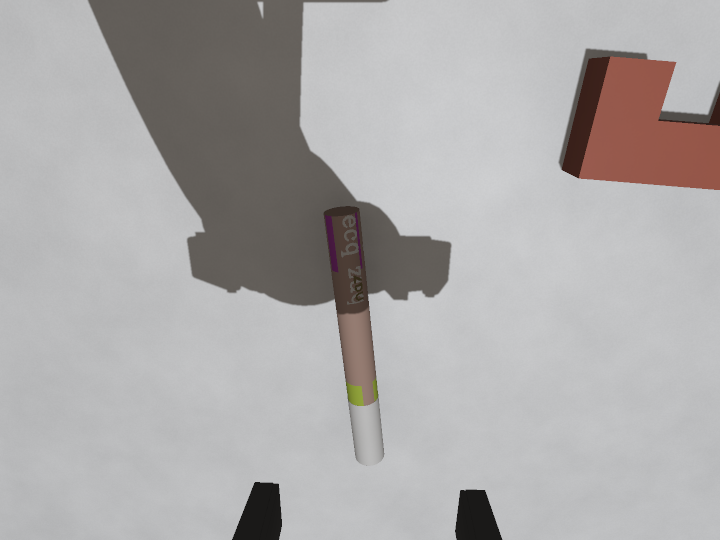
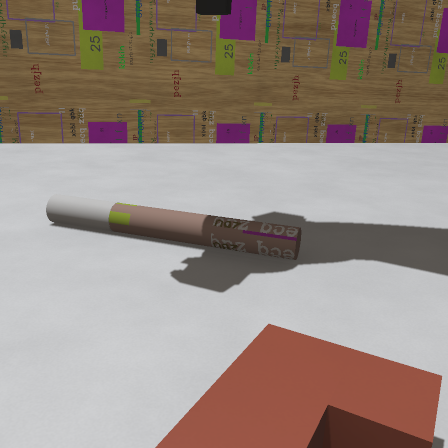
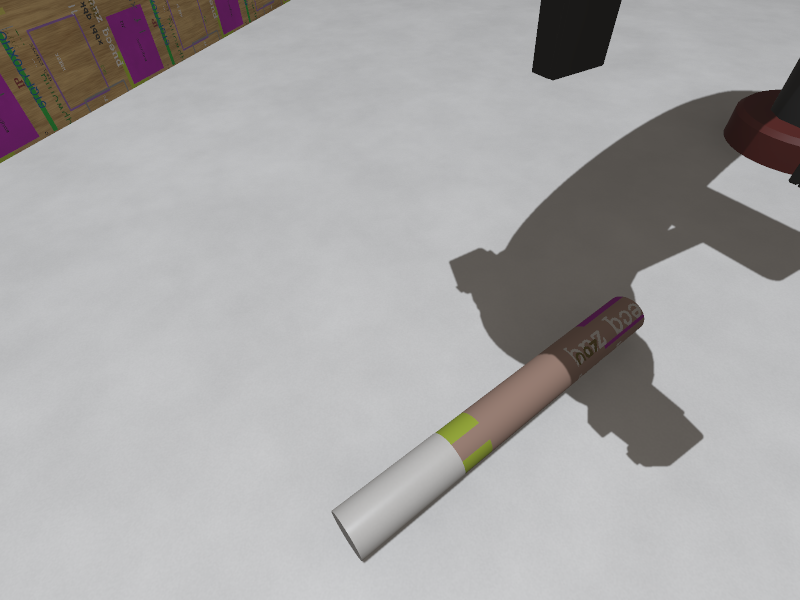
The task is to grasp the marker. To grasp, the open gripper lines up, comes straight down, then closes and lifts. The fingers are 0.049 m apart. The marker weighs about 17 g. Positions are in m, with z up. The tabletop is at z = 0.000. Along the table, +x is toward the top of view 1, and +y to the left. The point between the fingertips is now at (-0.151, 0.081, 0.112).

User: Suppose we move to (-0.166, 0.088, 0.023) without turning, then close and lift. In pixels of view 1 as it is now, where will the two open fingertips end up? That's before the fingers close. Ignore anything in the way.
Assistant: (304, 365) and (408, 368)

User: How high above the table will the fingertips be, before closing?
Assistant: 0.023 m

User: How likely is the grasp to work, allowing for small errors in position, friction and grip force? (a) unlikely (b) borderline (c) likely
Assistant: a
